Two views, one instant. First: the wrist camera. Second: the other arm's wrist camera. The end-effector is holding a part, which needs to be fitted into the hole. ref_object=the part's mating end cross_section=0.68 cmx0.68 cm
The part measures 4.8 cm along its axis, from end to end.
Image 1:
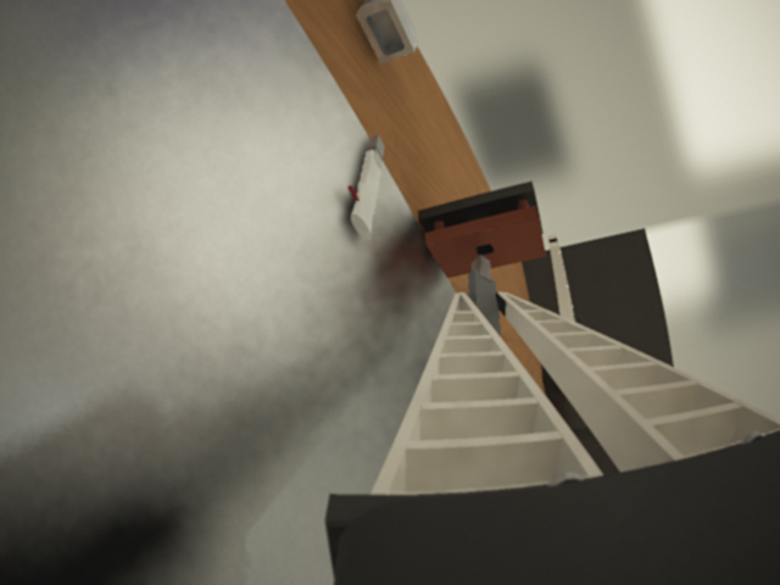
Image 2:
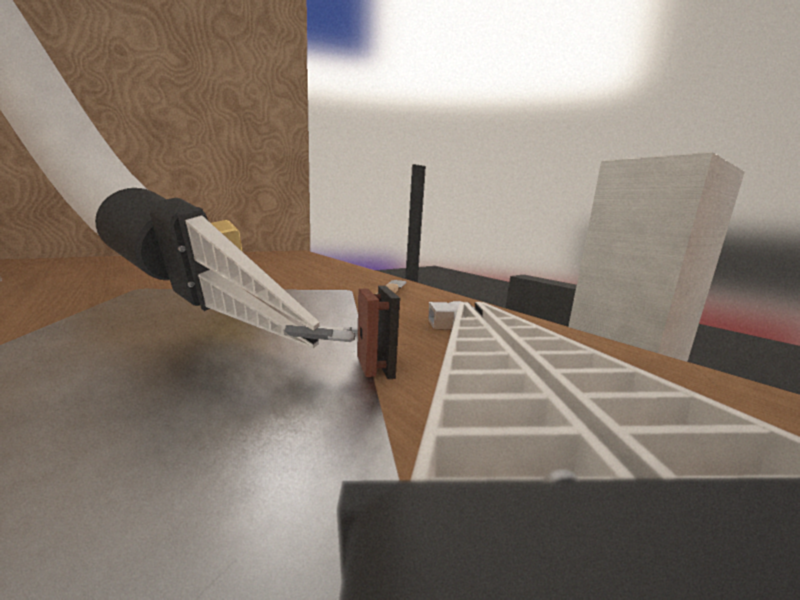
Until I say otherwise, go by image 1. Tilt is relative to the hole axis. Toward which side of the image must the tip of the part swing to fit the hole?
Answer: Left

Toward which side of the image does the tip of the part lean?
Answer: Right

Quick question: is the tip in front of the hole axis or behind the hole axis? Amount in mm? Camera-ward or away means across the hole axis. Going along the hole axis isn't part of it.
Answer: 0 mm

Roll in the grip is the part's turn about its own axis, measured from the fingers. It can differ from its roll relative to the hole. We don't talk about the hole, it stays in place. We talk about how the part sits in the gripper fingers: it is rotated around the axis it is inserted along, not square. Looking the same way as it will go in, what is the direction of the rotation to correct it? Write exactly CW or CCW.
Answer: CCW

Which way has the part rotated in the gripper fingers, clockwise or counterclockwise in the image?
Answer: Clockwise

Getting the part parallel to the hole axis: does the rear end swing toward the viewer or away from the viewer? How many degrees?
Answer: away, 21.8°
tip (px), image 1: [480, 259]
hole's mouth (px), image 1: [484, 249]
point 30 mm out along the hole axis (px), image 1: [493, 306]
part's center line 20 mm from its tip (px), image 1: [482, 286]
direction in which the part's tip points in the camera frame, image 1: [0.13, -0.65, 0.75]
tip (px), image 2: [354, 337]
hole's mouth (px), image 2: [361, 333]
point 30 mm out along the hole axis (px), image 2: [317, 335]
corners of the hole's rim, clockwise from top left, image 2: [360, 325], [362, 329], [362, 340], [360, 336]
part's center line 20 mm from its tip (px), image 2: [326, 334]
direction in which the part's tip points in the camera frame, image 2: [0.99, 0.09, -0.08]
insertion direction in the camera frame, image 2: [0.96, -0.03, 0.28]
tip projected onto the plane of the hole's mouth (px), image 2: [361, 336]
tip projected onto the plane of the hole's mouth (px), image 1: [479, 251]
